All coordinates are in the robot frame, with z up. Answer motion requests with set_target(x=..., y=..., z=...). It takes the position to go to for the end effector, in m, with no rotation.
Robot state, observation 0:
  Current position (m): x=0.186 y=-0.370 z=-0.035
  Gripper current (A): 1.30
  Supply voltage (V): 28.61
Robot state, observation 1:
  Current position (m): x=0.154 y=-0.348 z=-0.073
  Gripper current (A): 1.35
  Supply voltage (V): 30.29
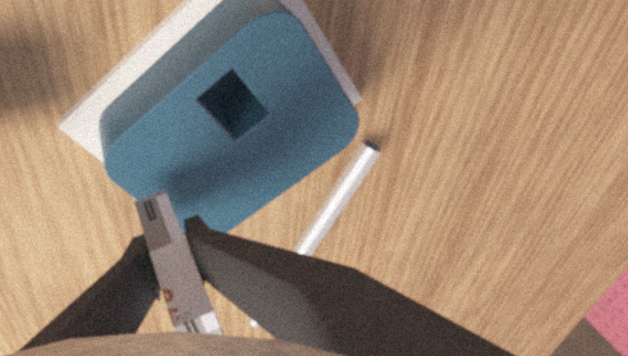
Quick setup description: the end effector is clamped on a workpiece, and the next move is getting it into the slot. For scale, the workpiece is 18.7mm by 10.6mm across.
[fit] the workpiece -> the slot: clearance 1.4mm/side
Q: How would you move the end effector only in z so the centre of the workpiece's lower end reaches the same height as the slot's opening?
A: set_target(x=0.154, y=-0.348, z=-0.083)
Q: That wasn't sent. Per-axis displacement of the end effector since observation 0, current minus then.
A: x=-0.032 y=0.022 z=-0.038
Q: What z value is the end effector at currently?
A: -0.073
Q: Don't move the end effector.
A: set_target(x=0.154, y=-0.348, z=-0.073)
